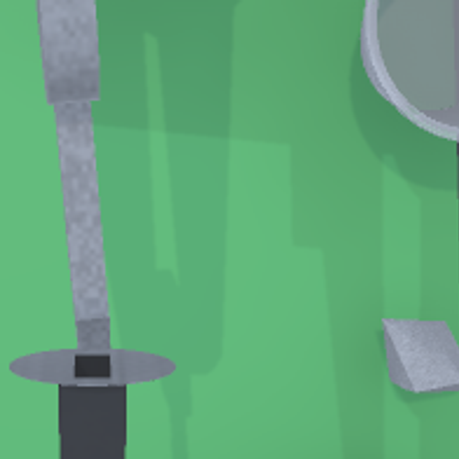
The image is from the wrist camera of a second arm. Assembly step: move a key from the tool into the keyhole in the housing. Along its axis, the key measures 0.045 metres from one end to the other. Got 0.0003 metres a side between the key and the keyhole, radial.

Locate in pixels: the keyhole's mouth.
[92, 366]
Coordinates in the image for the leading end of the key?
[93, 346]
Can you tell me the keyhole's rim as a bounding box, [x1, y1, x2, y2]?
[73, 354, 111, 378]
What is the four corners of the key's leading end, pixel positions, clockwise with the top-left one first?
[77, 345], [109, 342], [110, 348], [78, 351]
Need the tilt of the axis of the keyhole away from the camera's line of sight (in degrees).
77.2
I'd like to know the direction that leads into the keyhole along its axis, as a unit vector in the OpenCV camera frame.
[0.00, 0.93, 0.36]
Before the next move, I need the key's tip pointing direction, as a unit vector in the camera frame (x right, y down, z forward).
[0.09, 0.93, 0.35]
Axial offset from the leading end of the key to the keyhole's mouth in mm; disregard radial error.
3.3 mm
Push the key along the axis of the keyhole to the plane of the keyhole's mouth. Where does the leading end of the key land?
[93, 387]
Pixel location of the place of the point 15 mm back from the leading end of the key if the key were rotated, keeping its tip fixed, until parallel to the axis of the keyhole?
[94, 150]
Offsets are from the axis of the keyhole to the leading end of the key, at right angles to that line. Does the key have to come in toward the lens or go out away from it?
out
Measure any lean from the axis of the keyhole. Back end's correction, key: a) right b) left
a
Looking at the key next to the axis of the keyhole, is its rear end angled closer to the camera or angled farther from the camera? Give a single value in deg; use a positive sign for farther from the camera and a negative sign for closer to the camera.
0.4
